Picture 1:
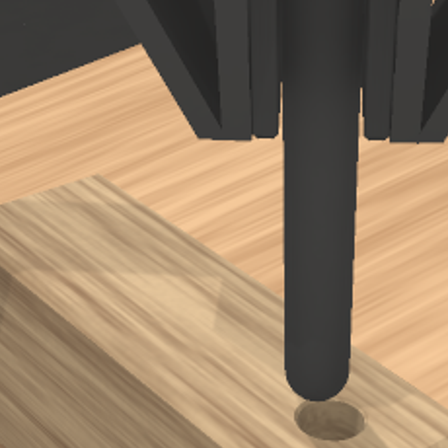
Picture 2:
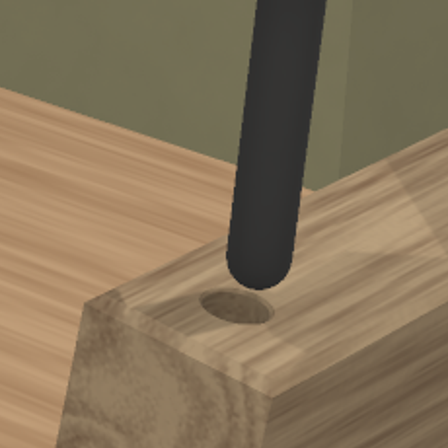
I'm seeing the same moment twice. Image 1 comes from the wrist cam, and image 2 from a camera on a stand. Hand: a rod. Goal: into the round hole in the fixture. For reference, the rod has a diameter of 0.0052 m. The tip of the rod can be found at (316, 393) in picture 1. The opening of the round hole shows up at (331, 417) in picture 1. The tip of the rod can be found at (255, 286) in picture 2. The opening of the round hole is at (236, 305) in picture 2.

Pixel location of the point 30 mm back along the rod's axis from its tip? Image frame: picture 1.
(322, 38)

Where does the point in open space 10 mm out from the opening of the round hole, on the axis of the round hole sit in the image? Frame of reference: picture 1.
(338, 312)

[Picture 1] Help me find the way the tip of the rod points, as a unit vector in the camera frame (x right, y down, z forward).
[-0.01, 0.72, 0.69]

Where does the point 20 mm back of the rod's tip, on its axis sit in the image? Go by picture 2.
(285, 47)

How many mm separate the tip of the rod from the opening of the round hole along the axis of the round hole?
1 mm

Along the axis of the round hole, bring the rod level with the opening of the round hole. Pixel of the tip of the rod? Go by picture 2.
(252, 299)

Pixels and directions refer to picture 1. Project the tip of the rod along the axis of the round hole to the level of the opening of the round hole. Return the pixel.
(316, 404)

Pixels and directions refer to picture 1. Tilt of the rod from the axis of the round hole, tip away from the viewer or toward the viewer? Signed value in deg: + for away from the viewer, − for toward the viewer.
5

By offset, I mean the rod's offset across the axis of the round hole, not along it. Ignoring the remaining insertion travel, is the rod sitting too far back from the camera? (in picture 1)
Yes.

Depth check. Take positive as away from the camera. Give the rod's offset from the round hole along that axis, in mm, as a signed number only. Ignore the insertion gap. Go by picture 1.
+2

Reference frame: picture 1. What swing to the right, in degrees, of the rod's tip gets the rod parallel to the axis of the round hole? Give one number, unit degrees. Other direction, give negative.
-2

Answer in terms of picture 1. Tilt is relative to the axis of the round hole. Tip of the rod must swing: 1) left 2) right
1

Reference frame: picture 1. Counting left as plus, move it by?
-1 mm

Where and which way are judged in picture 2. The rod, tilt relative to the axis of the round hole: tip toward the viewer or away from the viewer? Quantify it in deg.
0 degrees

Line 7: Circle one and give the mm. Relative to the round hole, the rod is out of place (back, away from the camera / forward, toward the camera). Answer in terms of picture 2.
Back, away from the camera, 2 mm

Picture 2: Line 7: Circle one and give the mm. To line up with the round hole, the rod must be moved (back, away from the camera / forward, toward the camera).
Forward, toward the camera, 2 mm
